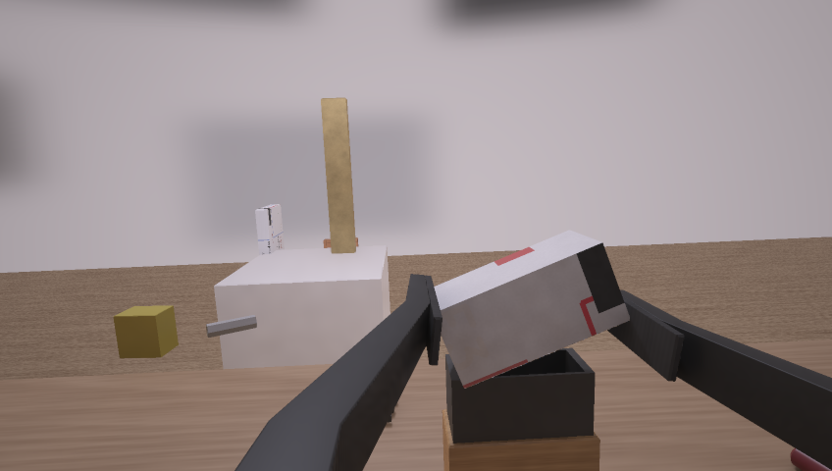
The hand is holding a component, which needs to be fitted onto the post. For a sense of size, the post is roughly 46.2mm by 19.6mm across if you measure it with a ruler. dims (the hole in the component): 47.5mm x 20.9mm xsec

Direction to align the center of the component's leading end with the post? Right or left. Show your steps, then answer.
Bottom at x=534, y=338, post at x=515, y=363
Gap along the axis ≈ 11.5 mm
Pushed straight on, it lands at x=534, y=372
Its miss has a component of 18.6 px right
Scale that way ≈ 3.1 px/mm
Offset = 18.6 / 3.1 = 6.0 mm
Answer: Left
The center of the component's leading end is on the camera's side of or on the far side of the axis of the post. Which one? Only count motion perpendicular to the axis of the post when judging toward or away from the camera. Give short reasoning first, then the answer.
Bottom at x=534, y=338, post at x=515, y=363
Gap along the axis ≈ 11.5 mm
Pushed straight on, it lands at x=534, y=372
Its miss has a component of 8.2 px towards the camera
Scale that way ≈ 1.35 px/mm
Offset = 8.2 / 1.35 = 6.1 mm
Answer: Camera's side
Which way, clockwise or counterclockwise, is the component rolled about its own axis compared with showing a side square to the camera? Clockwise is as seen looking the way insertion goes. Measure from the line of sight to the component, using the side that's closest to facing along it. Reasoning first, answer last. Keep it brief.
Across its bottom, its midline runs from x=459, y=370 to x=610, y=307
Square to the camera, that would run from x=458, y=365 to x=615, y=310
So it's rolled about 7° counterclockwise
Answer: Counterclockwise
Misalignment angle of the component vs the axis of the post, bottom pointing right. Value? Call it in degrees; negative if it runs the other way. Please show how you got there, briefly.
Bottom at x=534, y=338
20 mm back along its center line: x=512, y=282
If it were straight, that would be at x=534, y=278
The difference has a component of 22.7 px left
At about 3.28 px/mm, that's 22.7 / 3.28 = 6.9 mm
Its upper end leans asin(6.9 / 20) = 20° that way, so its bottom points right
Answer: 20
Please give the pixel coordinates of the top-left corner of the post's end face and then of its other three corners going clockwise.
x=445, y=354, x=572, y=347, x=595, y=372, x=451, y=380
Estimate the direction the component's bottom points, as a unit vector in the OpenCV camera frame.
[0.39, 0.91, 0.15]
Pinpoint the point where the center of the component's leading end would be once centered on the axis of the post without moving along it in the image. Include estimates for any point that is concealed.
x=515, y=330
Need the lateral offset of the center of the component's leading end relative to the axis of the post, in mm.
8.5 mm
